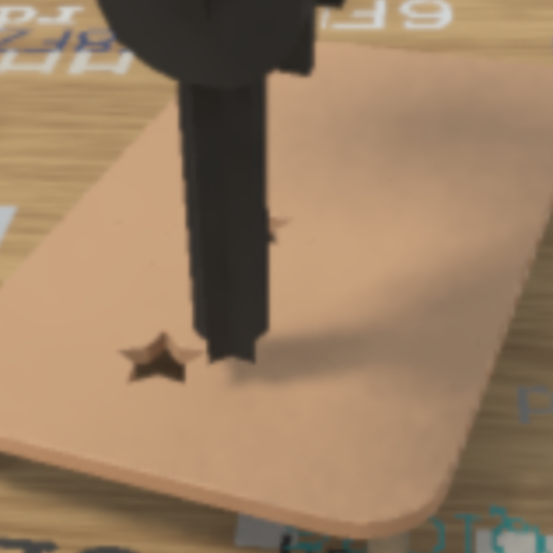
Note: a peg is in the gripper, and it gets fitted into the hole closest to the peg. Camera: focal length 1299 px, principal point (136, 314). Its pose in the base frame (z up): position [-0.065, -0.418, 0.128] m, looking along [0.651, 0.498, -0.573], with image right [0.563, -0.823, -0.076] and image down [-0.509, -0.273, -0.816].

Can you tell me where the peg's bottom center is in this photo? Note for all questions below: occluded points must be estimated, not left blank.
(231, 340)
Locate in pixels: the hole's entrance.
(160, 358)
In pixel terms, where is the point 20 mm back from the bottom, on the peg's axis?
(227, 234)
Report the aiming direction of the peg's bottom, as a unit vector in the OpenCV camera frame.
[0.08, 0.67, 0.74]
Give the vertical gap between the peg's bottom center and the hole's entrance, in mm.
6 mm
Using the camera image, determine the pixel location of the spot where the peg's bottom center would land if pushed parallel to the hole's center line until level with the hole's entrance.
(232, 374)
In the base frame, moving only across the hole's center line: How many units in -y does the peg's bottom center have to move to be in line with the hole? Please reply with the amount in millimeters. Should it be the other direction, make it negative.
-11
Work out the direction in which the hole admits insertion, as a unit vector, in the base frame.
[0.00, 0.00, -1.00]
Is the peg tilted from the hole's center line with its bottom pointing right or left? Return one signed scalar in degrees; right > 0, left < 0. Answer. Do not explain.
0.3
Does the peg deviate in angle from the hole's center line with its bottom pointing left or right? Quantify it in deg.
Right, 0.3 deg
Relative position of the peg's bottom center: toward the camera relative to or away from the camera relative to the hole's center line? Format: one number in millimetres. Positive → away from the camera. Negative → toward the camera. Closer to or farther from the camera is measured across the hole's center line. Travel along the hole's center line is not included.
-5
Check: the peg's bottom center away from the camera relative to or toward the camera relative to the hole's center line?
Toward
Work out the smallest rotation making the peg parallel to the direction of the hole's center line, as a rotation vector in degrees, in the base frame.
[-7, 11, 0]
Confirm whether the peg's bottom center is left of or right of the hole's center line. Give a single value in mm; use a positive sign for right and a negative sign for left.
10
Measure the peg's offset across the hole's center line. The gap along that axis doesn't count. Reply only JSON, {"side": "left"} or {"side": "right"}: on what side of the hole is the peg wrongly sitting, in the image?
{"side": "right"}
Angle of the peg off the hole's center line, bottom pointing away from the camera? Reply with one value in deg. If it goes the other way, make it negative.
12.8
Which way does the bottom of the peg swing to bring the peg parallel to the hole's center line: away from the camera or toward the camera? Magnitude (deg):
Toward, 12.8 deg
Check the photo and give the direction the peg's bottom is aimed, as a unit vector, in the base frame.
[0.19, 0.12, -0.97]
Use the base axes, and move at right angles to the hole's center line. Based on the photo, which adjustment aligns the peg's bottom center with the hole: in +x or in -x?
-x
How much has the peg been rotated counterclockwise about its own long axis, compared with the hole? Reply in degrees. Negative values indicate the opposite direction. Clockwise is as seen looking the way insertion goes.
3.3
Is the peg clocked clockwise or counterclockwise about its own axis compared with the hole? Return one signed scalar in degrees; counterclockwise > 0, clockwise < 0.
3.3
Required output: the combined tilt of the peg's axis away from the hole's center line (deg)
12.8 deg
